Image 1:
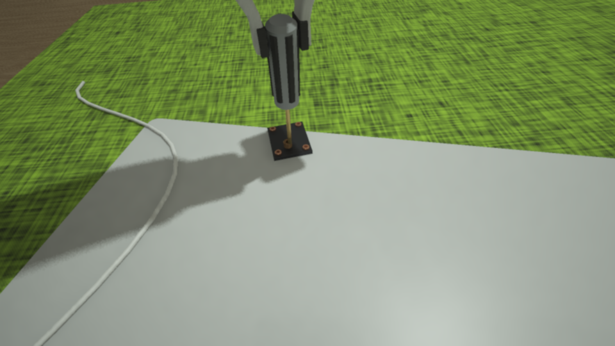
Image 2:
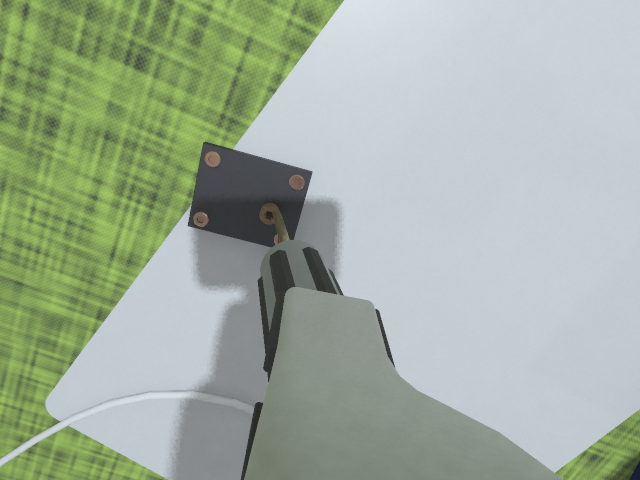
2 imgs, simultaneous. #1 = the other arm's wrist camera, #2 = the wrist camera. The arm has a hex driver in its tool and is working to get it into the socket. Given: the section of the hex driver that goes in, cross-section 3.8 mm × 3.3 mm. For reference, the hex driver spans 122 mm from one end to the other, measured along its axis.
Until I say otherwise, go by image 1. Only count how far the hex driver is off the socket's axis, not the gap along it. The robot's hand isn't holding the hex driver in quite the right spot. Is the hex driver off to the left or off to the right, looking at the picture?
It's off to the right.
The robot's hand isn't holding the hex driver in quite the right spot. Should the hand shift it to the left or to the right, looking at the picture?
It should shift it to the left.
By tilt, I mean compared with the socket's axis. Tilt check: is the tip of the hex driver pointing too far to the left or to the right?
left
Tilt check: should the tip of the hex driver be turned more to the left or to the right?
right
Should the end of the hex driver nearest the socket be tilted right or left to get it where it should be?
right
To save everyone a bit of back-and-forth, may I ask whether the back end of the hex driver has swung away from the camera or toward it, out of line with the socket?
Toward
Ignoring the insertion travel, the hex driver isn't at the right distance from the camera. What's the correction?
Move it farther from the camera.
